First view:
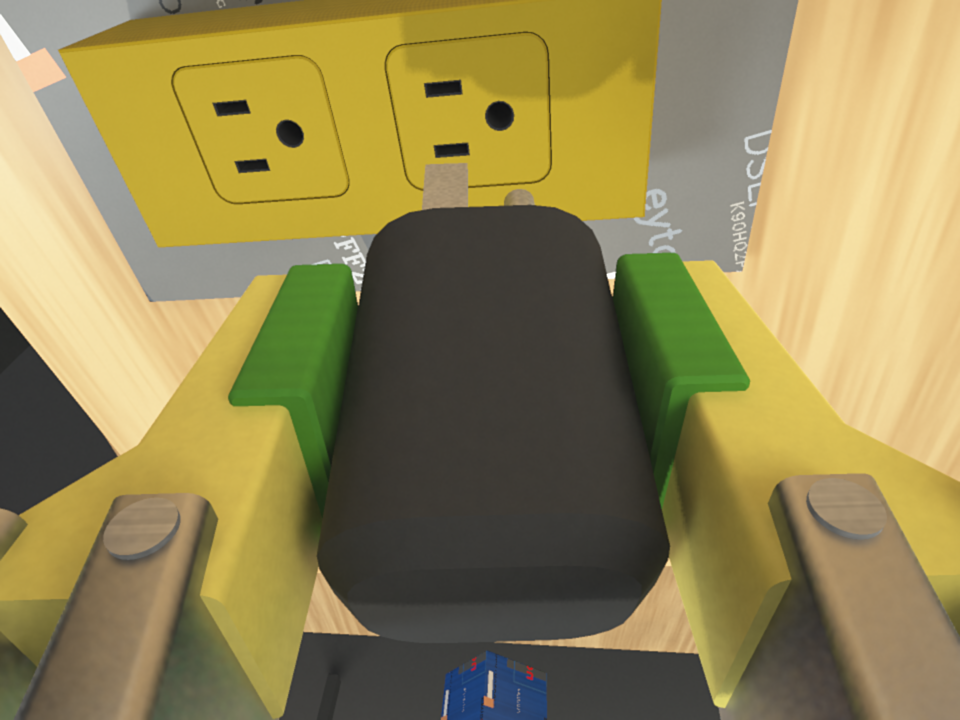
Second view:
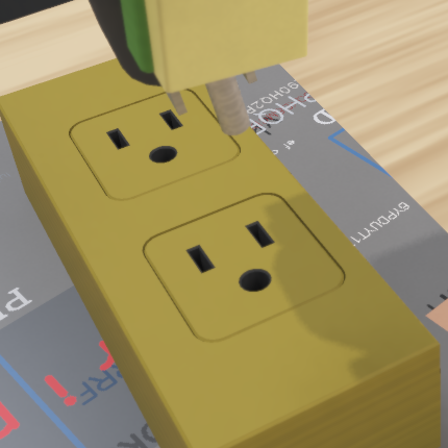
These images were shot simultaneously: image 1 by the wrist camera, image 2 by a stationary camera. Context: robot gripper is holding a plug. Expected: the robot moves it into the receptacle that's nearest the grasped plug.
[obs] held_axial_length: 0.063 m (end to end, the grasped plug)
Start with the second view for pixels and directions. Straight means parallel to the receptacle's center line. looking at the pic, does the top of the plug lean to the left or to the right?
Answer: left
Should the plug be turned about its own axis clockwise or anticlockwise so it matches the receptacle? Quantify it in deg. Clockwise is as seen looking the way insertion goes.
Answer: Anticlockwise, 5°
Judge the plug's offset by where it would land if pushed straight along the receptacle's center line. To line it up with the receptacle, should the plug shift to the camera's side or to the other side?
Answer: the other side
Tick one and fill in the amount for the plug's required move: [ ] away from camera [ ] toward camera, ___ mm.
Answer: Away from camera, 5 mm
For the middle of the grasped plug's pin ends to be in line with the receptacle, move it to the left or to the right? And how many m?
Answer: Left, 0.001 m
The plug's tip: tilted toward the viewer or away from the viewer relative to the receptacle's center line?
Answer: Away
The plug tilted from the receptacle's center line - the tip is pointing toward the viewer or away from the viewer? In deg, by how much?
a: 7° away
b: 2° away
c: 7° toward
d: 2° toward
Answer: a
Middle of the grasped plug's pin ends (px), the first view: (481, 201)
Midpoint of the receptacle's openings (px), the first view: (471, 118)
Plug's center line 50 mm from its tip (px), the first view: (490, 481)
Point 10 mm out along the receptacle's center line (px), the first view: (467, 135)
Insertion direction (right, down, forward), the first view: [0.07, -0.65, 0.76]
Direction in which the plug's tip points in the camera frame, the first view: [-0.02, -0.76, 0.65]
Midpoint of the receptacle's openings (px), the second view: (241, 261)
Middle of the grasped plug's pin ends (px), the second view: (223, 106)
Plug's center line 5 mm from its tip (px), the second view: (215, 83)
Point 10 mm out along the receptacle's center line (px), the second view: (235, 222)
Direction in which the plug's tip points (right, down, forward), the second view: [0.16, 0.67, 0.72]
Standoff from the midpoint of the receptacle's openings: 0.039 m
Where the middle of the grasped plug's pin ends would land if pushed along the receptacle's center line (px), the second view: (250, 276)
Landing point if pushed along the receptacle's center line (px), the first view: (494, 118)
